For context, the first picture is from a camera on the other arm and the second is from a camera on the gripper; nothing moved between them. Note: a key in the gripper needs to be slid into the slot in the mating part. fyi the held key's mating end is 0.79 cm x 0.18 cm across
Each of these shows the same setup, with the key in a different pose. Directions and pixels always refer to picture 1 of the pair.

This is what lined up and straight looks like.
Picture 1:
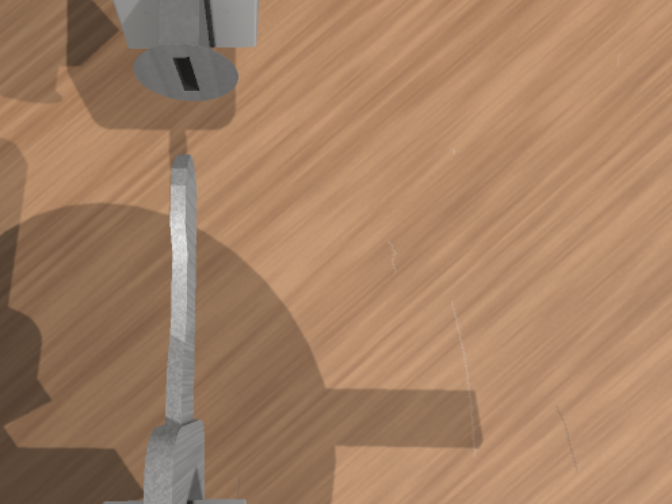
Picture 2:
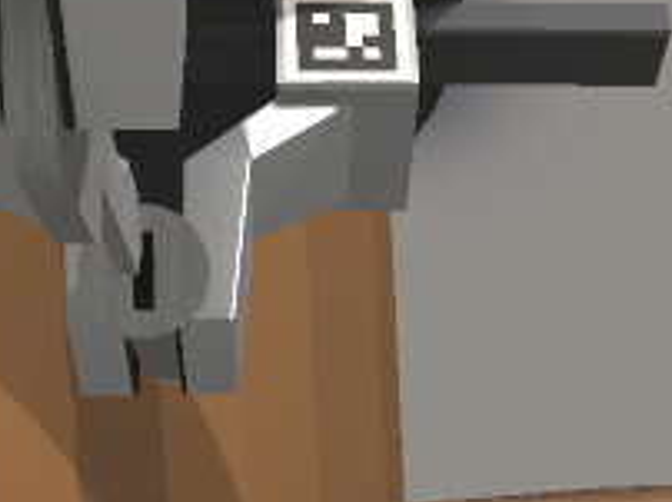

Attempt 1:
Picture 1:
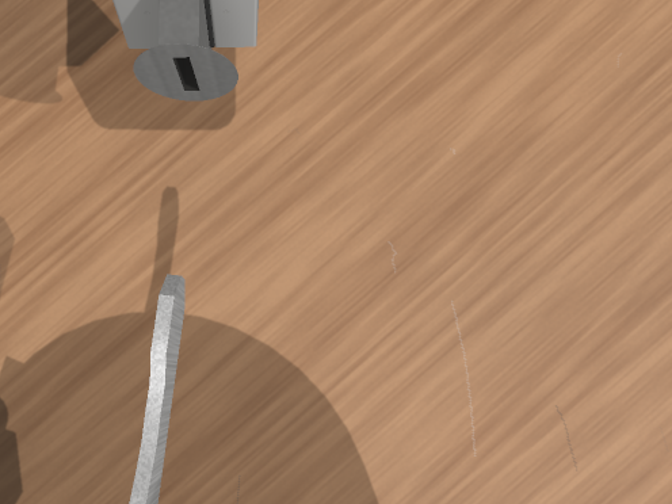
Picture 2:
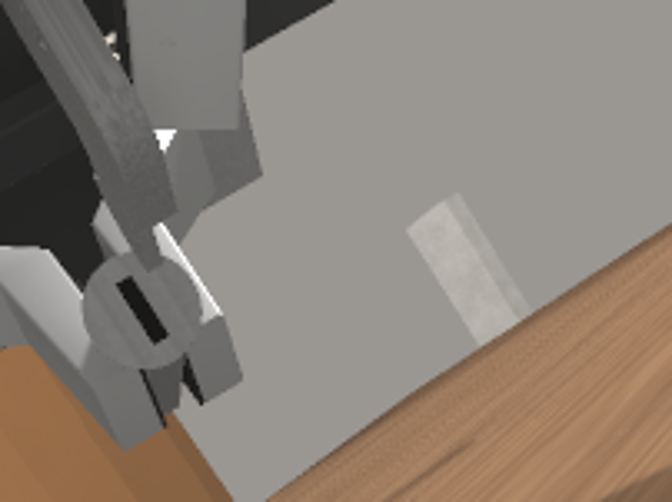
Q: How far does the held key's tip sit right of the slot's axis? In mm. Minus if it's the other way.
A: -0.8
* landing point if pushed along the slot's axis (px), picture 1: (180, 78)

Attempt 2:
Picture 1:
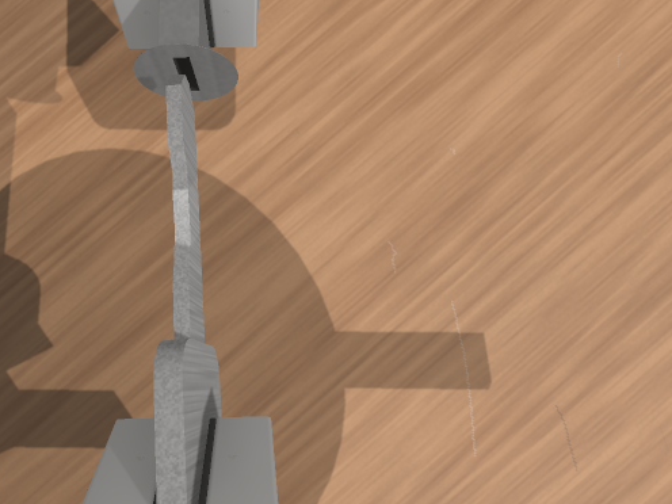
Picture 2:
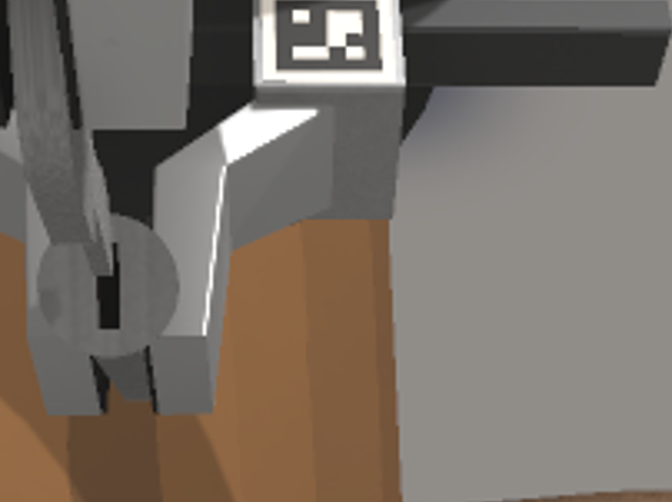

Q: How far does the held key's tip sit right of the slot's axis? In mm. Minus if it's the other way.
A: -0.9
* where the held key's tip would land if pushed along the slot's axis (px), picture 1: (180, 60)

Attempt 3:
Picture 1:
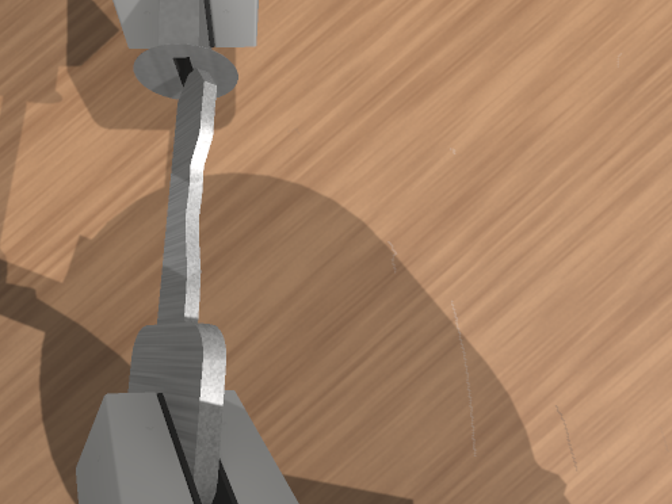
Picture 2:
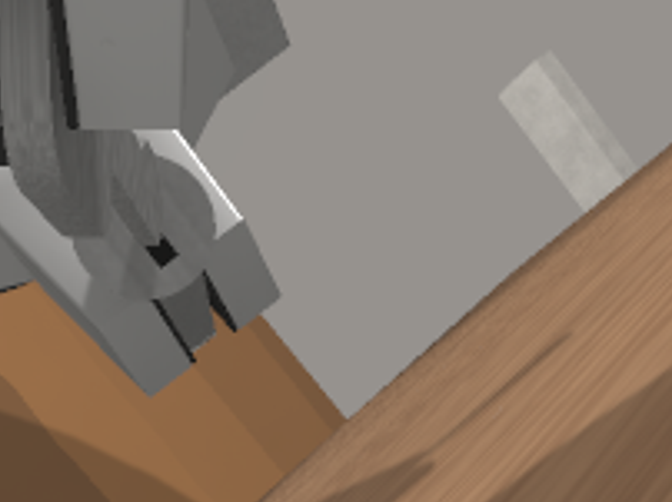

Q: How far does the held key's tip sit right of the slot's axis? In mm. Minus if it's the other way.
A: 1.6
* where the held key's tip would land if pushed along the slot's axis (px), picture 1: (198, 71)

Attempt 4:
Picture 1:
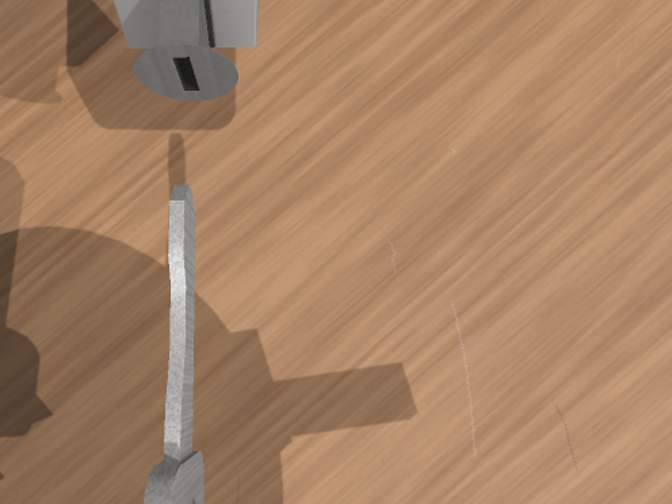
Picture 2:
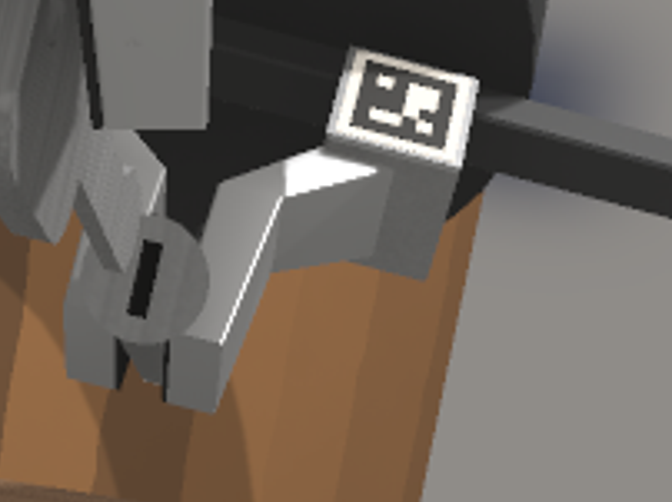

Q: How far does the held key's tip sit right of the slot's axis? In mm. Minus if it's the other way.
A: -0.1
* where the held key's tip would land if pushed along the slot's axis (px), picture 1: (185, 75)
